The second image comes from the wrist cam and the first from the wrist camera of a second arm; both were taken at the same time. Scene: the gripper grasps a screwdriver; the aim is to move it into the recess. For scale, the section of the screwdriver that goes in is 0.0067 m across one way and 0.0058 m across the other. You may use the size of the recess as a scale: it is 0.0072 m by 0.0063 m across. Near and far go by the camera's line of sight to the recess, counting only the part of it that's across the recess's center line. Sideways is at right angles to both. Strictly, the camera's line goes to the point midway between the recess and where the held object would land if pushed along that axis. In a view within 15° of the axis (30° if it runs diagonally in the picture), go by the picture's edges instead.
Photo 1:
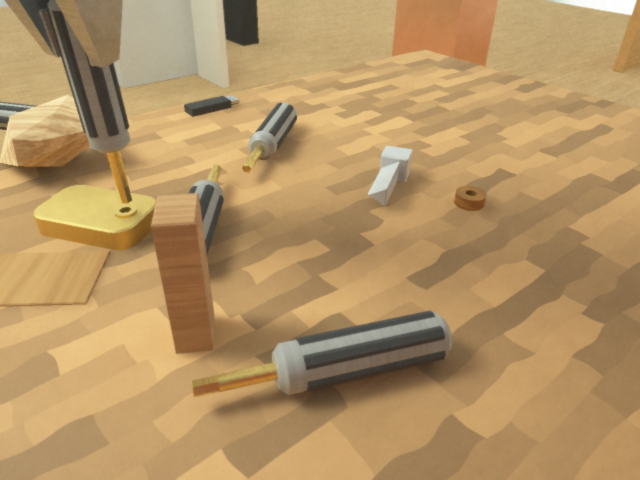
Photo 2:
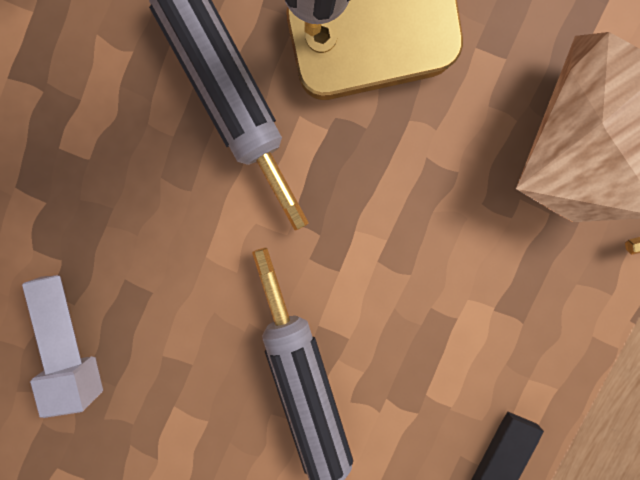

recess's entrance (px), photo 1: [125, 209]
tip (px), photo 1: [126, 201]
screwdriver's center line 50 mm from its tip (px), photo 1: [103, 115]
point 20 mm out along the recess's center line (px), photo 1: [118, 178]
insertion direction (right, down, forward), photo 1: [-0.01, 0.83, 0.56]
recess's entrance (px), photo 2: [321, 34]
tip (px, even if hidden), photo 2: [312, 27]
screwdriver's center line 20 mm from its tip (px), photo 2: [314, 7]
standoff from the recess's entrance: 7 mm
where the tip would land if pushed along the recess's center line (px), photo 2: [312, 33]
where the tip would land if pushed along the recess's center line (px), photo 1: [129, 211]
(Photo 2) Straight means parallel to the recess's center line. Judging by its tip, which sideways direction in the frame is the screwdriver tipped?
Left
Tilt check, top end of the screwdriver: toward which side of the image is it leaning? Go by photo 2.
Right
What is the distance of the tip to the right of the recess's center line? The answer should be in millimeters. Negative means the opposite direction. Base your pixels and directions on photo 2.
-3
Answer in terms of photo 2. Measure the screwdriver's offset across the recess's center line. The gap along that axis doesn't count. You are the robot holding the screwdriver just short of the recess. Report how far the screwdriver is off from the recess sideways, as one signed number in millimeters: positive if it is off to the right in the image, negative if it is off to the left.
-3 mm
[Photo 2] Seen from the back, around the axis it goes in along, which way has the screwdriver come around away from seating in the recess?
Clockwise
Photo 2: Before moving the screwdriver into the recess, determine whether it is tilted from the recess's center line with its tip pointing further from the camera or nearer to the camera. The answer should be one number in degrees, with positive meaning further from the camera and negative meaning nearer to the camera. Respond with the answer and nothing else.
-1
